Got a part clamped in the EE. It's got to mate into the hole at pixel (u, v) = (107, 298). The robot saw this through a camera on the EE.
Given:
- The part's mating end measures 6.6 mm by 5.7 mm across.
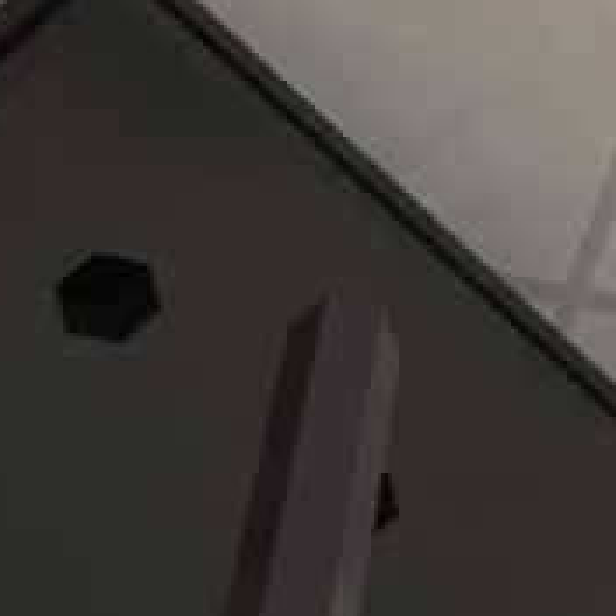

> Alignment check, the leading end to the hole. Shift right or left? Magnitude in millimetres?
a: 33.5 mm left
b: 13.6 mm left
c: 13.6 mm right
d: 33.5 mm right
b
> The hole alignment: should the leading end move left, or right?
Left
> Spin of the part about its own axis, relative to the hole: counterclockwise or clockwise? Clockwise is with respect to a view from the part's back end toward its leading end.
Counterclockwise
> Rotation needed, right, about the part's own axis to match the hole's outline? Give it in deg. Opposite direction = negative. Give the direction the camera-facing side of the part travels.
6
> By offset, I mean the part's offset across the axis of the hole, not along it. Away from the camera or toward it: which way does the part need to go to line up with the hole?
away
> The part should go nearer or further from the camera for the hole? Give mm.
Further, 3.7 mm.
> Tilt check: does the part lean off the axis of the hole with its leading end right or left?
Right
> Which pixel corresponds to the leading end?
(345, 337)
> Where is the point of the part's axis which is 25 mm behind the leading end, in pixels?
(296, 590)
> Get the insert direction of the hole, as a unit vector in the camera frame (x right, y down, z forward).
[0.03, -0.45, 0.89]
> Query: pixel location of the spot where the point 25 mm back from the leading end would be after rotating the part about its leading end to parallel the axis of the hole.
(429, 599)
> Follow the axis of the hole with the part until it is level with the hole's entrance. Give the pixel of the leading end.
(302, 203)
